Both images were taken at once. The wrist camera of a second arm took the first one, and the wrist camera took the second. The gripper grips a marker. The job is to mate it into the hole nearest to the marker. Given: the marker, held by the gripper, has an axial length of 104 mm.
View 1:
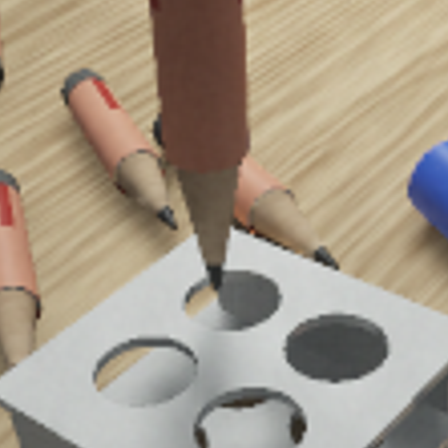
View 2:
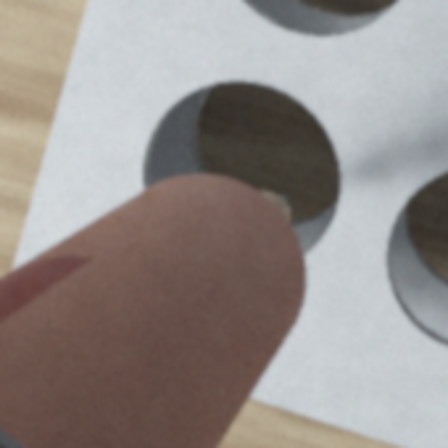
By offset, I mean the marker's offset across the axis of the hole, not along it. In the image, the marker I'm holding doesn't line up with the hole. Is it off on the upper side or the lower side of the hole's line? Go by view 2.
lower
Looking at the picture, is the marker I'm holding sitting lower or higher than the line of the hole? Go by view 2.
lower
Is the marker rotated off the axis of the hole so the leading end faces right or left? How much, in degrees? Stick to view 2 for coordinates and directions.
0 degrees
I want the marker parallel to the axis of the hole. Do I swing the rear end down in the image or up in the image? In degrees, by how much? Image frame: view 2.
Down, 3 degrees
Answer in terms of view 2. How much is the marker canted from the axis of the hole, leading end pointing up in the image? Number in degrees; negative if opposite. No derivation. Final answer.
-3
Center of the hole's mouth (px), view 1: (232, 299)
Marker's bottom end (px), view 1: (216, 290)
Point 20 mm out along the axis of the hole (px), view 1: (224, 227)
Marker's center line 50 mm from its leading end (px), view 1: (202, 86)
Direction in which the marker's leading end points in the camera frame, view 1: [0.05, 0.75, 0.66]
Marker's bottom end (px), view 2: (280, 201)
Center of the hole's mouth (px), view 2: (241, 179)
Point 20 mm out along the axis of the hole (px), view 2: (201, 219)
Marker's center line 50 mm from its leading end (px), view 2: (160, 318)
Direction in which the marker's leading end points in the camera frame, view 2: [0.00, -0.16, 0.99]
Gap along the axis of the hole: 6.7 mm
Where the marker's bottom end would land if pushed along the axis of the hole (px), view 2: (290, 188)
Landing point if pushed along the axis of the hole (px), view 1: (219, 313)
